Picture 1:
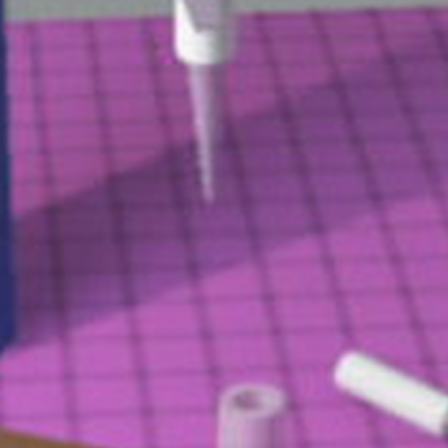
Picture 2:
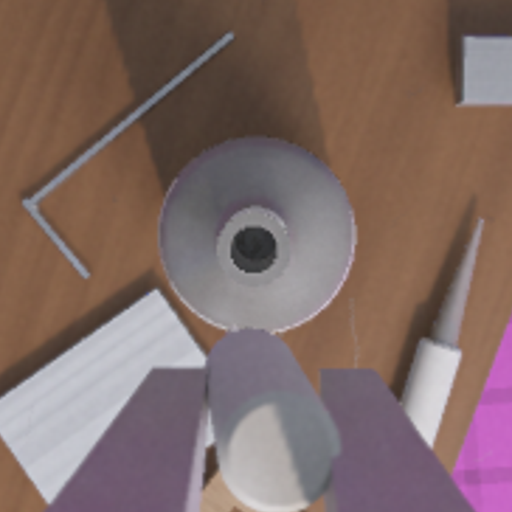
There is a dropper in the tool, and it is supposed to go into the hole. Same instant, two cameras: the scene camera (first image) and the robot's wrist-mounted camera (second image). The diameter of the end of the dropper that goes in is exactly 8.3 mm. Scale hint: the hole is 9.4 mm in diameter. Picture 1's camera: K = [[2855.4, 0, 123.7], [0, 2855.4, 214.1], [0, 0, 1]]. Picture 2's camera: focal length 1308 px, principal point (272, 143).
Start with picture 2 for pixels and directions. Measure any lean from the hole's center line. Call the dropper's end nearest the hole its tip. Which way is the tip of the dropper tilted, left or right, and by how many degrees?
Left, 5 degrees

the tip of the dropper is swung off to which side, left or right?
left

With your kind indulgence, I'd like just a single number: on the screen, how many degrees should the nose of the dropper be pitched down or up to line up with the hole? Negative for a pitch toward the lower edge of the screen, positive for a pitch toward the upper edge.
-2°

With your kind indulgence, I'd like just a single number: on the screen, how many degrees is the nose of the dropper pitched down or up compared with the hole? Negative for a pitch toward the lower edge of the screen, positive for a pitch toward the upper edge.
+2°

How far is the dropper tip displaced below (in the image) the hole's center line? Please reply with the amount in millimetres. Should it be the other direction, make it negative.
9.8

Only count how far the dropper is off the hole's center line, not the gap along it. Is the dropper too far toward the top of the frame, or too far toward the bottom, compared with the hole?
Too far toward the bottom

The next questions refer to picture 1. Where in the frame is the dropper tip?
(210, 200)

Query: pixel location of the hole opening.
(252, 400)

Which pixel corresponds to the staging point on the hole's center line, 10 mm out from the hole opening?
(253, 362)

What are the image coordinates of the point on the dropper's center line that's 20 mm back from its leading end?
(208, 122)

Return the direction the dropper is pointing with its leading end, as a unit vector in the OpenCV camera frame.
[0.04, 0.84, 0.54]

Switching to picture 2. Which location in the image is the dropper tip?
(233, 330)

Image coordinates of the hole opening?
(253, 249)

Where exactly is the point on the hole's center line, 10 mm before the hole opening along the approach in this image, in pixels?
(253, 252)

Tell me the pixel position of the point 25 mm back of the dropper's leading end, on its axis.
(243, 357)

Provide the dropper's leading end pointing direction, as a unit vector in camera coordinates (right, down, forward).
[-0.09, -0.01, 1.00]

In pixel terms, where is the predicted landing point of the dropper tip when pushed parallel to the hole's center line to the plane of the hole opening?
(240, 299)

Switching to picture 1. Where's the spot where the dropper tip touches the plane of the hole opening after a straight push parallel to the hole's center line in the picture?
(209, 394)
